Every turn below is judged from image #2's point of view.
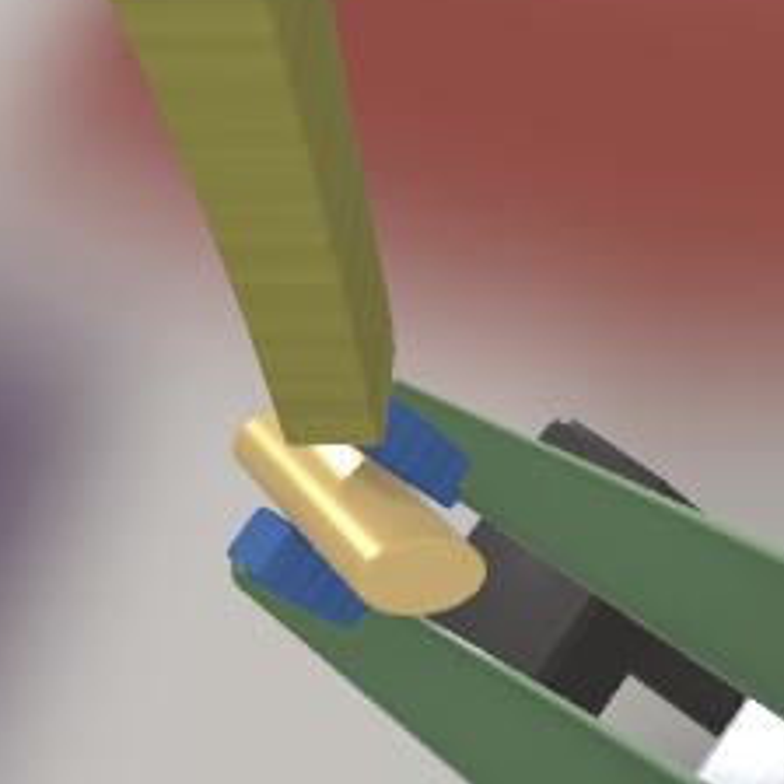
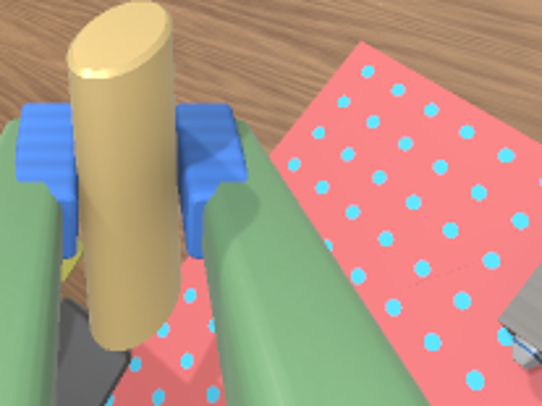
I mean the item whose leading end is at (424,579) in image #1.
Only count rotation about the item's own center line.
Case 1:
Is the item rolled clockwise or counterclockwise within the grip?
Clockwise
